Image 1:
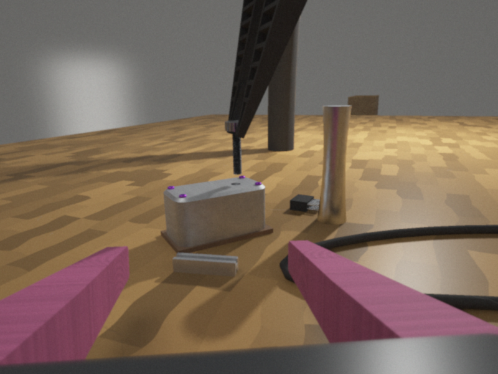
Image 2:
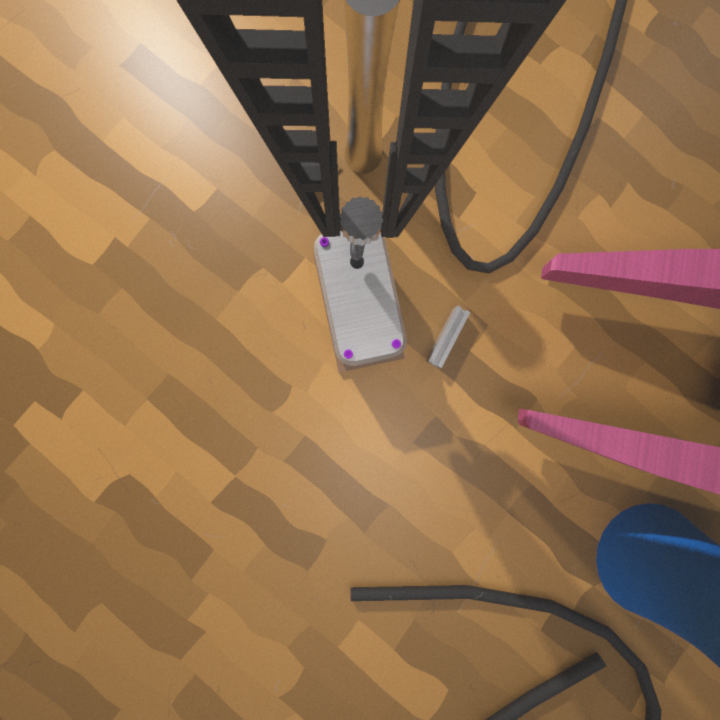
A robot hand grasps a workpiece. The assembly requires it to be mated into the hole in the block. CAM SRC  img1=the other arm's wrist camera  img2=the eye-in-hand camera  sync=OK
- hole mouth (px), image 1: (235, 183)
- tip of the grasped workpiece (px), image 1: (237, 173)
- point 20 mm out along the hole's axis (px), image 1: (234, 153)
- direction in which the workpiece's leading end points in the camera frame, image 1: [0.02, 0.95, 0.30]
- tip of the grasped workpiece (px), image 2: (356, 253)
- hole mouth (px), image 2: (357, 261)
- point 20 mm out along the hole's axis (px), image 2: (357, 245)
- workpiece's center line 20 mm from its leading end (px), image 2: (359, 234)
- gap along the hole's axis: 6.7 mm
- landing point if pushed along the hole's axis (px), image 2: (356, 258)
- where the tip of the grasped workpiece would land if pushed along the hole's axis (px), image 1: (237, 183)
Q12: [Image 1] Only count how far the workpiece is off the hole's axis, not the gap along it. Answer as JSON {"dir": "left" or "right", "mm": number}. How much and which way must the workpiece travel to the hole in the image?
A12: {"dir": "left", "mm": 1.4}
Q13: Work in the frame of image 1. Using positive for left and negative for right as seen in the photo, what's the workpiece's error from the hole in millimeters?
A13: -1.4 mm
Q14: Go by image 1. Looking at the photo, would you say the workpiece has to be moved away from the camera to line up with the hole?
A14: No
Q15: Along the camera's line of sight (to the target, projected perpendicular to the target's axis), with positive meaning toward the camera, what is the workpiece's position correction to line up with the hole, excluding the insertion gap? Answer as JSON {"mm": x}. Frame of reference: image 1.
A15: {"mm": 0.7}
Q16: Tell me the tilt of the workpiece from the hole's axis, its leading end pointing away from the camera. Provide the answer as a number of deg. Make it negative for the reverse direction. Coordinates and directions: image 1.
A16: 2
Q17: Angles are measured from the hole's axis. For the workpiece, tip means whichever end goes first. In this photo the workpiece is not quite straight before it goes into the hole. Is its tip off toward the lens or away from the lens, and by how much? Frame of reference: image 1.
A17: Away from the lens, 2°
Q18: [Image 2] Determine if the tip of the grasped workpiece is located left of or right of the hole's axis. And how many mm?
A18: left, 0.4 mm
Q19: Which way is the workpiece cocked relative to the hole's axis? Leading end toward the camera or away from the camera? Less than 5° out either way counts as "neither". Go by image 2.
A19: neither
